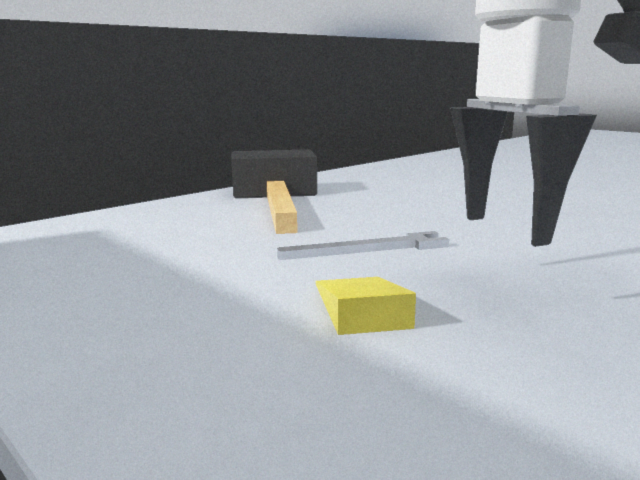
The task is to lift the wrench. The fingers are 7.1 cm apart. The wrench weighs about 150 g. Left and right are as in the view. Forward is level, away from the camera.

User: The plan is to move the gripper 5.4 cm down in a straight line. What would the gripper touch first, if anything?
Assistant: The table
